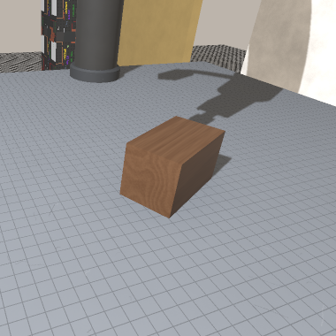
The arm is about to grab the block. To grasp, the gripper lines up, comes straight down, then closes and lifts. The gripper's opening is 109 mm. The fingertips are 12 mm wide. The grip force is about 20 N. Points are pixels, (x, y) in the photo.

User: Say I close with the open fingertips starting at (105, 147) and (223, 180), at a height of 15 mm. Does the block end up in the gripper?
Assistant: Yes
